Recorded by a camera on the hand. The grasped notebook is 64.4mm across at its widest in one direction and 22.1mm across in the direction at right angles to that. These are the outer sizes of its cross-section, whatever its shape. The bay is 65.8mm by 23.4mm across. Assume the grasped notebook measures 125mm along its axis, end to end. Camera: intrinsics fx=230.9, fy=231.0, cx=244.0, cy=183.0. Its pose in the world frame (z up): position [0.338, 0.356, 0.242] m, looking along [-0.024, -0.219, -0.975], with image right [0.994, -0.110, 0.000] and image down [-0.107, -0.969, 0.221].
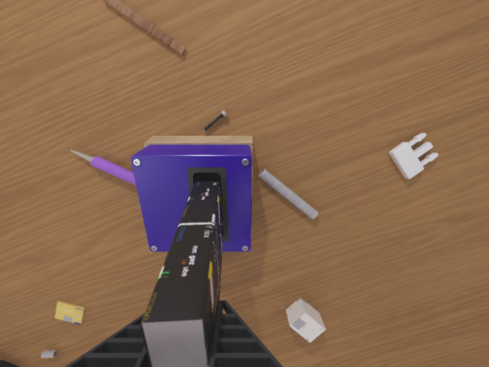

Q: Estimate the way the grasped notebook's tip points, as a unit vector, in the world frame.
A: [-0.04, 0.17, -0.98]

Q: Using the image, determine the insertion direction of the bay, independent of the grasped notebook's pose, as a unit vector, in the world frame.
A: [0.02, 0.19, -0.98]

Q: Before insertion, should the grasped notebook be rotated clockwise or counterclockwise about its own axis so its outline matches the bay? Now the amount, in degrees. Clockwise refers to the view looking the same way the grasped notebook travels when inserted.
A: 0 degrees

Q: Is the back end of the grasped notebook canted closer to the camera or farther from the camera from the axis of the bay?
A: Closer

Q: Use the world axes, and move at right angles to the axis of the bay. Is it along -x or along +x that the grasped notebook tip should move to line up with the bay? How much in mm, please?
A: +x, 1 mm

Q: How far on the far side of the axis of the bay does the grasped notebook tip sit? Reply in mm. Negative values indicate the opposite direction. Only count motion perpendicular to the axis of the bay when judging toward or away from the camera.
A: 7

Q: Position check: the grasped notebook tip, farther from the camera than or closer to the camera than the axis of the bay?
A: Farther

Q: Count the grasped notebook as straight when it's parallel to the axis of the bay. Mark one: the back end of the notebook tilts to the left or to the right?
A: right

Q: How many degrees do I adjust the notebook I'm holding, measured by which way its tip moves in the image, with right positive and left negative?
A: 3°

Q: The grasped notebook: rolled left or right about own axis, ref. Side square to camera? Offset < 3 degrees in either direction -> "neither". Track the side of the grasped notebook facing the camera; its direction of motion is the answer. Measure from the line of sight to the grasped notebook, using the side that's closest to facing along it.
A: Left

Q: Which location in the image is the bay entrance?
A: (208, 207)

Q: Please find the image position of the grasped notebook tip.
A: (209, 215)

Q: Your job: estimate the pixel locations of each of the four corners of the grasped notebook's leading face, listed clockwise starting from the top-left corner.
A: (193, 181), (220, 181), (222, 244), (199, 245)

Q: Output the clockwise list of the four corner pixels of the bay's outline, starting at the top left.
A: (192, 172), (220, 172), (223, 237), (198, 237)

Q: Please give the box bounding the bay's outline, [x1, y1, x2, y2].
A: [192, 172, 223, 237]

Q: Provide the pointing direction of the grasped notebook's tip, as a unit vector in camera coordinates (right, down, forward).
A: [-0.06, -0.38, 0.92]

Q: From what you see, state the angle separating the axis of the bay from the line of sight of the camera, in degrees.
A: 31 degrees

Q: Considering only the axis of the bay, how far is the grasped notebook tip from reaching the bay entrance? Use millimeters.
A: 2 mm

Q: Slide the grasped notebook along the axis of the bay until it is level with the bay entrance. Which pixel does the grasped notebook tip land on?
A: (209, 214)

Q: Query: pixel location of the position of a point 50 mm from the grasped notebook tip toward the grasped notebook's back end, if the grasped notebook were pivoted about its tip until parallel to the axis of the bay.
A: (199, 253)

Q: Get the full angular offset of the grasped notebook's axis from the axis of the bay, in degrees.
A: 4 degrees

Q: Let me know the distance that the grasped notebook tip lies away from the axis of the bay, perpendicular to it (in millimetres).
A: 7 mm
